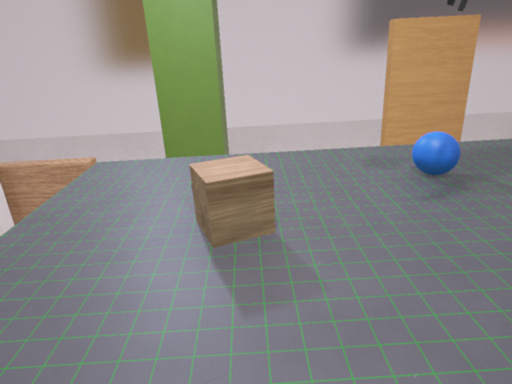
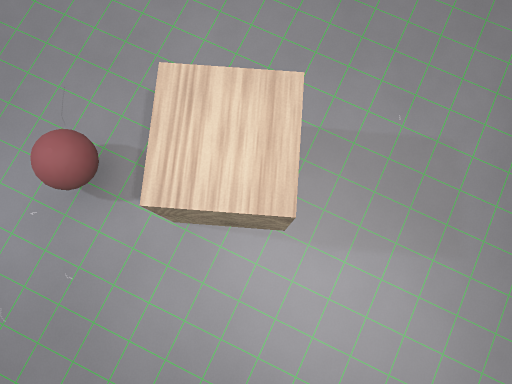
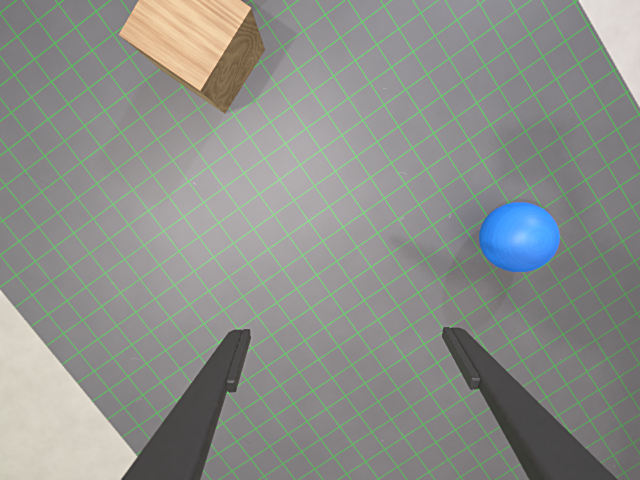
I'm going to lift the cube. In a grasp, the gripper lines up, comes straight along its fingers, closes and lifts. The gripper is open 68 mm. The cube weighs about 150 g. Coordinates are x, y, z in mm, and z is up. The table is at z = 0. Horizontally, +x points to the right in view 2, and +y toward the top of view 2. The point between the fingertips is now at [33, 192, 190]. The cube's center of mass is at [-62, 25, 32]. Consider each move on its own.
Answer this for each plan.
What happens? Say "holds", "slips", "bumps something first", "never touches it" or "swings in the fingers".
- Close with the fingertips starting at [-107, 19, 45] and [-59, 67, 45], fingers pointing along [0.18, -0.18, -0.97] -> slips
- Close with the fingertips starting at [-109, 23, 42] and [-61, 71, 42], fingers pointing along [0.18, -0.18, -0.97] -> slips
